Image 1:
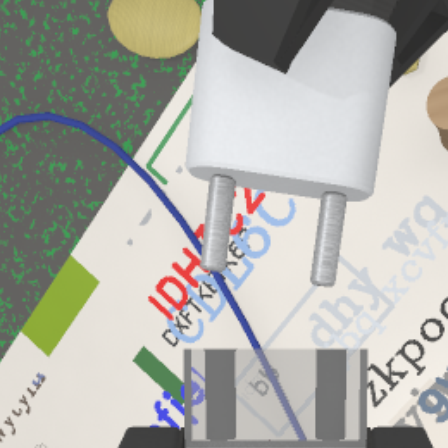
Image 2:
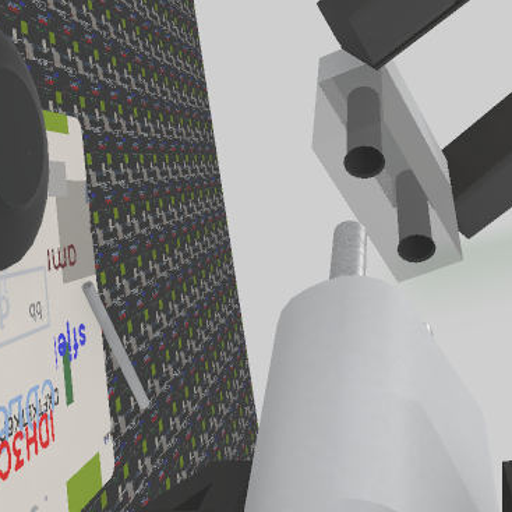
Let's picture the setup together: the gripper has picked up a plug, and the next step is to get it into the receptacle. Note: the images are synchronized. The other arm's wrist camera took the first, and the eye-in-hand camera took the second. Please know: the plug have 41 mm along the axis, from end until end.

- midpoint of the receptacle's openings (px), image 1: (275, 348)
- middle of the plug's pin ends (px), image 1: (267, 278)
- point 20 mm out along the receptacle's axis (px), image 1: (275, 228)
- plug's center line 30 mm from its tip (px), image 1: (290, 93)
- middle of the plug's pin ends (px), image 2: (384, 282)
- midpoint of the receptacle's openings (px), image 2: (391, 207)
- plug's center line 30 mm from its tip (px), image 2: (385, 501)
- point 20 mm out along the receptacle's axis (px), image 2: (398, 321)
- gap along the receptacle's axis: 12.0 mm
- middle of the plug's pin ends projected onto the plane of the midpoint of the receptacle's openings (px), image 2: (381, 218)
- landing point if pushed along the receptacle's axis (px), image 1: (267, 348)

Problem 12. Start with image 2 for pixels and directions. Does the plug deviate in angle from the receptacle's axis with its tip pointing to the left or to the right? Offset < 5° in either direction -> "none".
none

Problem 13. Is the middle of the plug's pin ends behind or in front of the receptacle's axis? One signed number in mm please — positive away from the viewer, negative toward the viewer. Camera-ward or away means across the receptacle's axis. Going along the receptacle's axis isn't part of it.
+2.1

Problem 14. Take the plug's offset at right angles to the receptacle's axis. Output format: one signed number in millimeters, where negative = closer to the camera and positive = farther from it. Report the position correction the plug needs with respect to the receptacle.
-2.1

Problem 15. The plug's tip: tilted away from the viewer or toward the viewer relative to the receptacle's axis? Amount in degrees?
away, 7.5°

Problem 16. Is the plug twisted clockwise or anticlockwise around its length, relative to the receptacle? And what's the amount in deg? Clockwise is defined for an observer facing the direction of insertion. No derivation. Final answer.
anticlockwise, 3.7°

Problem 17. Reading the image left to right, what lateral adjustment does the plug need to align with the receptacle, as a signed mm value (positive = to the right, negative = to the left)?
+1.5 mm

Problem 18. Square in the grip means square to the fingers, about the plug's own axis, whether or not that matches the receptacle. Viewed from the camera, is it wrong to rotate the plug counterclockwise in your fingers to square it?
Yes

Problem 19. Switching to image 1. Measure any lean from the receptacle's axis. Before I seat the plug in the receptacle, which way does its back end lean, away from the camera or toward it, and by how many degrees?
Toward the camera, by 1.5 degrees.

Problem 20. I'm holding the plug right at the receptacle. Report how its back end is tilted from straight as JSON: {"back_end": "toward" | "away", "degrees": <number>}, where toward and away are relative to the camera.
{"back_end": "toward", "degrees": 1.5}
